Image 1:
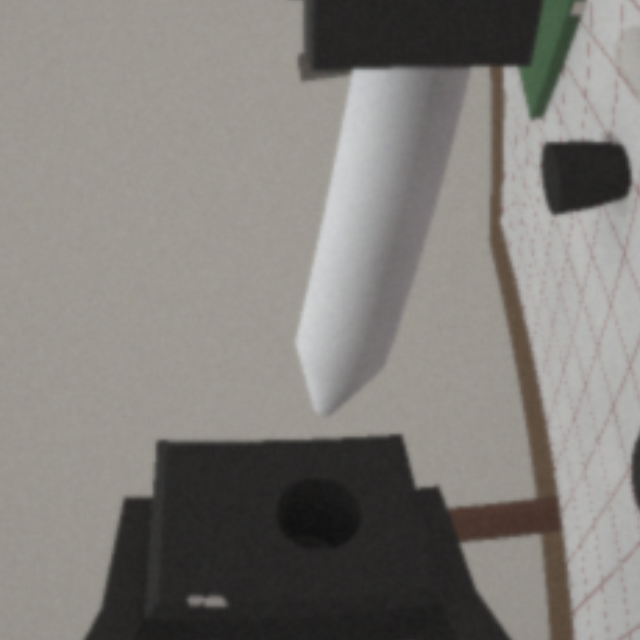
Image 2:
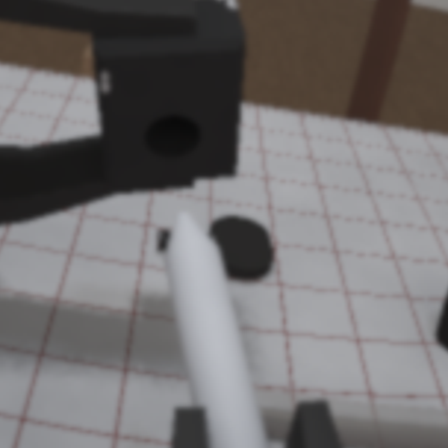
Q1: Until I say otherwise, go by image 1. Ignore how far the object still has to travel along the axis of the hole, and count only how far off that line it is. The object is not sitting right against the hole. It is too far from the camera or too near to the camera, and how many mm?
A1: Too near to the camera, by 1 mm.
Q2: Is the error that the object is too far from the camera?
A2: No
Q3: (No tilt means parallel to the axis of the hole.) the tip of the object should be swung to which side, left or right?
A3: right
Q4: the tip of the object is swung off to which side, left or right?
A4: left
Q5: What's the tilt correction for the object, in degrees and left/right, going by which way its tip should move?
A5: 4° right
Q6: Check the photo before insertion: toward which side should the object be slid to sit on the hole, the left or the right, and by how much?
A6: The right, 2 mm
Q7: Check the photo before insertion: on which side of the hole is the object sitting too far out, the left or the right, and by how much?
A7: The left, 2 mm
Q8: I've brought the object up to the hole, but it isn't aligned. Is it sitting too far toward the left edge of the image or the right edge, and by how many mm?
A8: The left edge, 2 mm
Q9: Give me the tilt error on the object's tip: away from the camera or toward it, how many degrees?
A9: Toward the camera, 7°
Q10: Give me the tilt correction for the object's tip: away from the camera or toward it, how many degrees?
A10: Away from the camera, 7°
